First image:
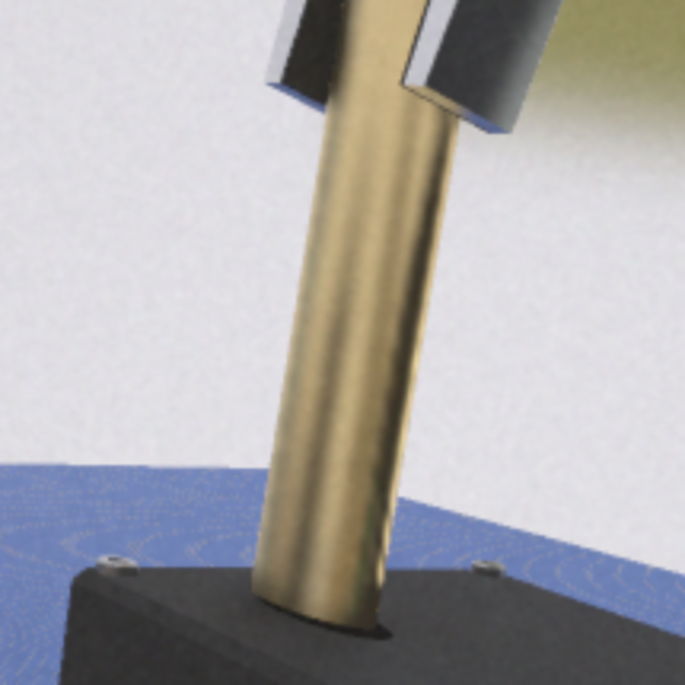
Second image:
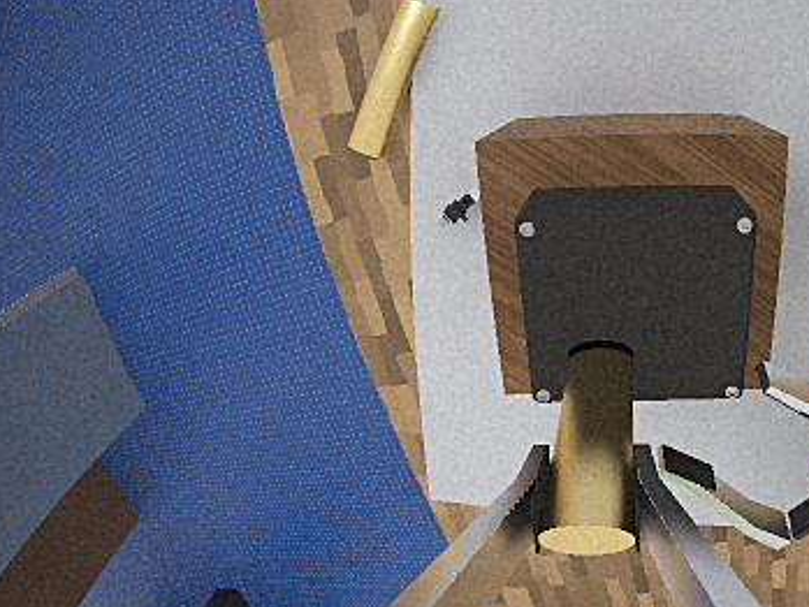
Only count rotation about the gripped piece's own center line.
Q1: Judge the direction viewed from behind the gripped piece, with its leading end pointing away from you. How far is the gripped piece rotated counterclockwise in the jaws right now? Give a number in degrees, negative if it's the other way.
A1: 0.0
